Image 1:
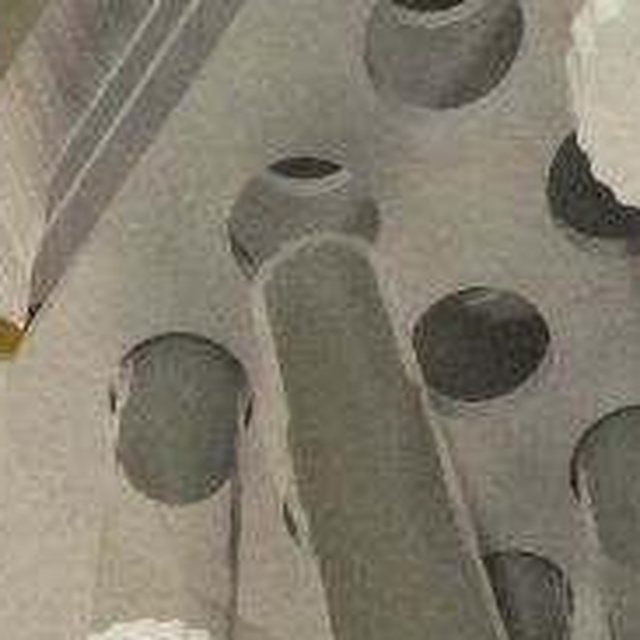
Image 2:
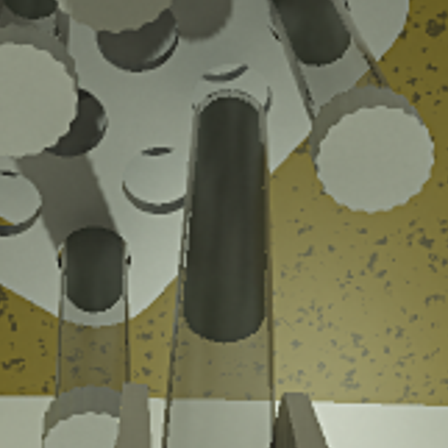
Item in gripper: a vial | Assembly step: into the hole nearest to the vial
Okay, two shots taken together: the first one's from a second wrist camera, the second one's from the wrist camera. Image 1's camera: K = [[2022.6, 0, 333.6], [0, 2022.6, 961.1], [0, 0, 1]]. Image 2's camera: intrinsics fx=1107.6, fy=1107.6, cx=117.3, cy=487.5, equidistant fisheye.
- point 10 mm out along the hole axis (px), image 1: (305, 278)
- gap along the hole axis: 11.5 mm
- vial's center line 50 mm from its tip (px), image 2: (225, 270)
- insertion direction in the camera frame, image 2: [-0.01, -0.70, 0.72]
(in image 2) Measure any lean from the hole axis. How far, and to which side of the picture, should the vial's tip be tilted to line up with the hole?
6° to the left
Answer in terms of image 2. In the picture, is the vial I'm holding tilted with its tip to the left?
No
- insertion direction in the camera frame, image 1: [-0.01, -0.70, 0.72]
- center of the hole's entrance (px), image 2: (231, 99)
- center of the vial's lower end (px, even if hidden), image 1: (321, 293)
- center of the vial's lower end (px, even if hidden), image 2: (229, 120)
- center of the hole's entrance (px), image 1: (305, 233)
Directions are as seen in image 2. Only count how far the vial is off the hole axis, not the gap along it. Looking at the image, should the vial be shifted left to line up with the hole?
No
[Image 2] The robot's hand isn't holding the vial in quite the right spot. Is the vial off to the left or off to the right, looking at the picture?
It's off to the left.
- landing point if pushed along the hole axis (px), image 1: (320, 241)
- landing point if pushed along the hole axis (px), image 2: (224, 95)
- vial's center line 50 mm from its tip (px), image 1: (394, 572)
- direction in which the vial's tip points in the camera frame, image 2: [0.10, -0.71, 0.70]
